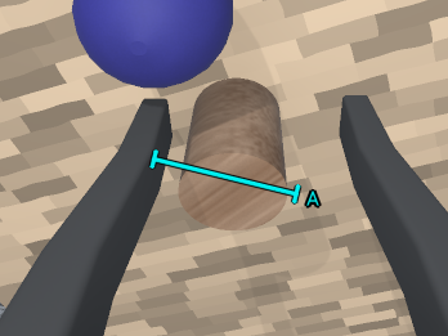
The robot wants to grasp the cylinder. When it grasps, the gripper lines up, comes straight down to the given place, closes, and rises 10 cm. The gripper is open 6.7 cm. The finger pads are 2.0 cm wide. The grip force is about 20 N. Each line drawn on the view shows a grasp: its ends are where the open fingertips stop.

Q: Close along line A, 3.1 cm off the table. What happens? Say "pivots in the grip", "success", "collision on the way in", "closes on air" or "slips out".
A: success
